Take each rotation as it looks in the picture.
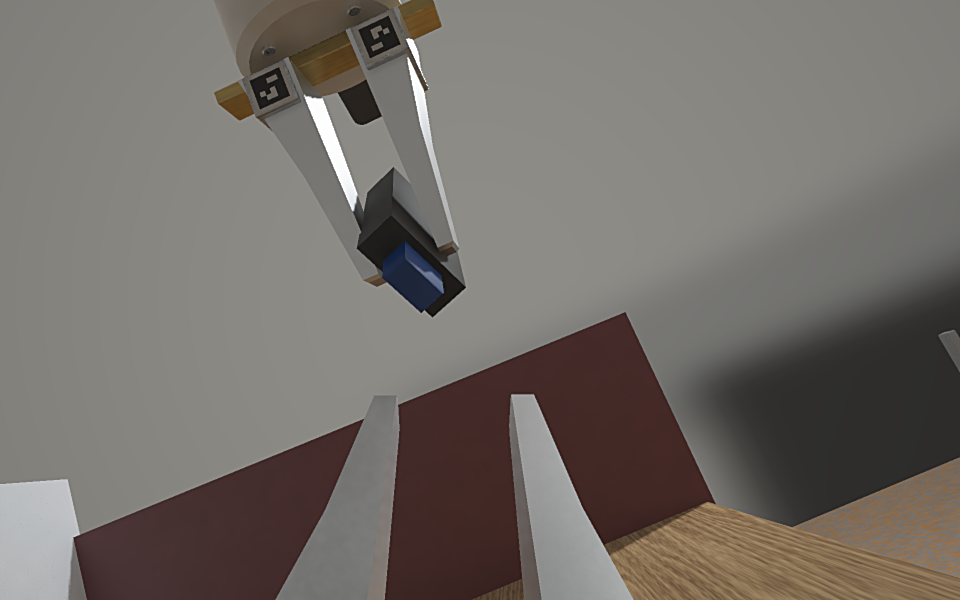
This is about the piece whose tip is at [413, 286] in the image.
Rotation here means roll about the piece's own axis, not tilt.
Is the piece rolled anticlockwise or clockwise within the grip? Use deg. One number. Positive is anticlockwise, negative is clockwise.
20
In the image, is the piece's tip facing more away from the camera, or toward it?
toward
